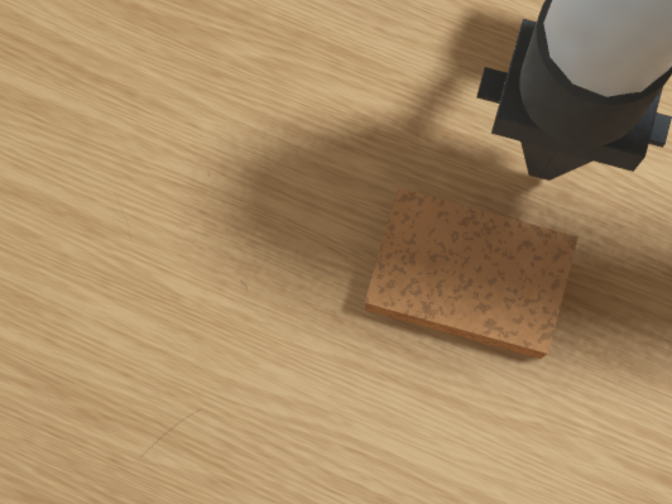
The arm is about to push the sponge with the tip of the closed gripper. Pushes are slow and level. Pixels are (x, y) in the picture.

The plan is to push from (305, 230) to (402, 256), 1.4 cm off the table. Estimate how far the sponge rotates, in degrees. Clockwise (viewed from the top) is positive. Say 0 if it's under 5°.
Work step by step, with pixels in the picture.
In the picture, it goes mostly right.
The center of mass is at (470, 274).
The push's line passes through the center of mass.
Pushing right, through the center of mass, slides it with almost no turn.
Answer: 0
